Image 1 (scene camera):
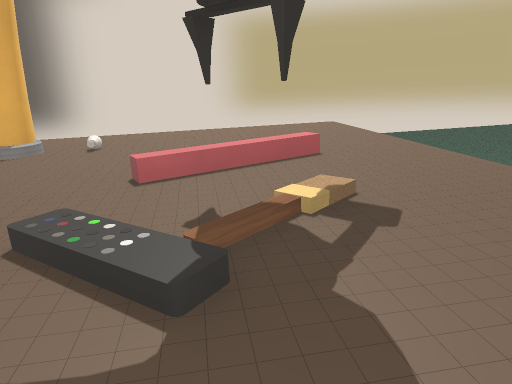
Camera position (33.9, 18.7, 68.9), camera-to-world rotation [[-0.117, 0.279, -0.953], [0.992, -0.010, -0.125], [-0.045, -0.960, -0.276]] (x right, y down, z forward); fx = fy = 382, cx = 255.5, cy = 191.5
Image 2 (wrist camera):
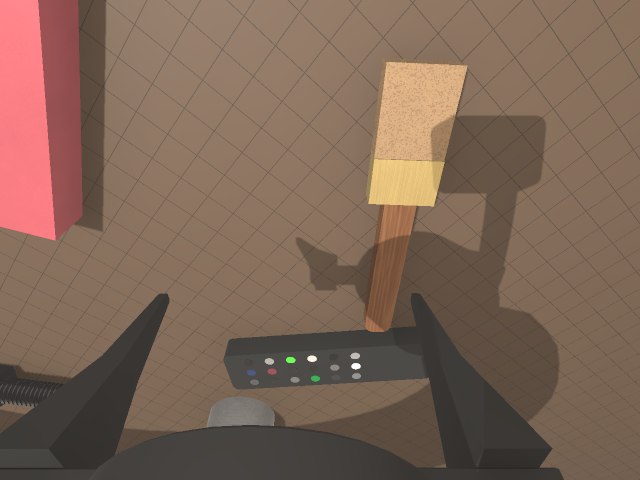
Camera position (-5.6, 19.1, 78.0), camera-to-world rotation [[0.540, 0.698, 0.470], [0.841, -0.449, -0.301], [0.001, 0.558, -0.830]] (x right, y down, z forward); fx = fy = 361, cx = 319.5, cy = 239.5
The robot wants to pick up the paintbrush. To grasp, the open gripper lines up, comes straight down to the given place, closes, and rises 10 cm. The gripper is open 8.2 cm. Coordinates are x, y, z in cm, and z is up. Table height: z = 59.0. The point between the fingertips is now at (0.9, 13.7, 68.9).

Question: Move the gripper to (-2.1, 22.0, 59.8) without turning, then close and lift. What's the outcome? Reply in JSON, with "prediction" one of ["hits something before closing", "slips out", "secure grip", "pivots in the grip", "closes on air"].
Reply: {"prediction": "closes on air"}
